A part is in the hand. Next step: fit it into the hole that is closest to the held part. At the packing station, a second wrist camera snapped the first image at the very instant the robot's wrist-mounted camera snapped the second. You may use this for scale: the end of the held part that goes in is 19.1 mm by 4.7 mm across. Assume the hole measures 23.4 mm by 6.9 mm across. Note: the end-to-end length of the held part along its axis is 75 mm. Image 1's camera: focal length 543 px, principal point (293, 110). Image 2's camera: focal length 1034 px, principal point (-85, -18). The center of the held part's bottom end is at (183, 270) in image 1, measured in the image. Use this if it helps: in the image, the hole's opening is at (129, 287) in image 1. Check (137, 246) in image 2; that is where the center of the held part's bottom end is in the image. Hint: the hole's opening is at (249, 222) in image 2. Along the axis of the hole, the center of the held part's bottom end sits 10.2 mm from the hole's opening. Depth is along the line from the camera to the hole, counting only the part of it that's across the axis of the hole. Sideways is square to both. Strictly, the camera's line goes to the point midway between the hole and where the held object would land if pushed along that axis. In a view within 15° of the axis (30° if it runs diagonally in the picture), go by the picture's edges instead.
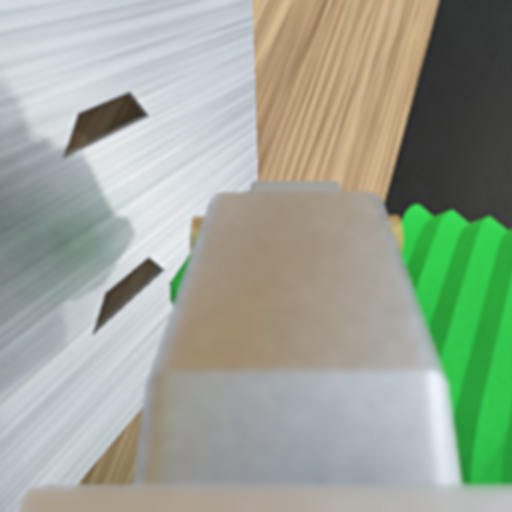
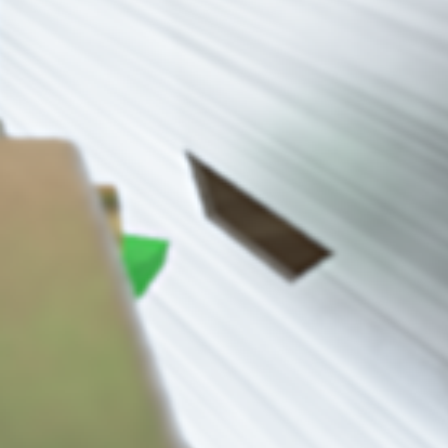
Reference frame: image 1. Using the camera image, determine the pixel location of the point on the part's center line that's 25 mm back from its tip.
(281, 301)
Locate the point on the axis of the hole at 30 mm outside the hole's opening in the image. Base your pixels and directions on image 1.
(253, 329)
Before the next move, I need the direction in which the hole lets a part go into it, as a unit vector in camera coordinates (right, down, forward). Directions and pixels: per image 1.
[-0.91, -0.14, 0.40]
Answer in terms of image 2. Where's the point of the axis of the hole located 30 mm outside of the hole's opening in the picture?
(5, 296)
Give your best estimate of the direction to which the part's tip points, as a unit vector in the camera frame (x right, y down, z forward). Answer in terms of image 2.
[0.84, -0.29, 0.45]
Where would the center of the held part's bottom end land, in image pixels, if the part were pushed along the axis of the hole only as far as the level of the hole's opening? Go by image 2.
(211, 224)
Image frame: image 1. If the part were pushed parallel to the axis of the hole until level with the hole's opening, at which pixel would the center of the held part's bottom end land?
(145, 258)
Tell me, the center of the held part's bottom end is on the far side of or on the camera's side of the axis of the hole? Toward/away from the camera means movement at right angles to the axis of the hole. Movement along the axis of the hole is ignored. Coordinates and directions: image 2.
far side
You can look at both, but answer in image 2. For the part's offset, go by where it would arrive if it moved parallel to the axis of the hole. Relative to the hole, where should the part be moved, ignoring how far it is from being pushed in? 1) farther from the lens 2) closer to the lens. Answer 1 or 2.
2
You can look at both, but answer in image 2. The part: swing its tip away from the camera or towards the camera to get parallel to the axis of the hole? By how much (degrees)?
1° towards
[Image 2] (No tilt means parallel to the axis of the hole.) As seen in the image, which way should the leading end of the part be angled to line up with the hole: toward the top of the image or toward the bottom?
bottom
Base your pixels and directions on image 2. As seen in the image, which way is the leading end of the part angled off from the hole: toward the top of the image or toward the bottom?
top
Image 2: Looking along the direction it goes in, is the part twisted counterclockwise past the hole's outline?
Yes.
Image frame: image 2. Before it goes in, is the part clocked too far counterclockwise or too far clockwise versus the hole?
counterclockwise
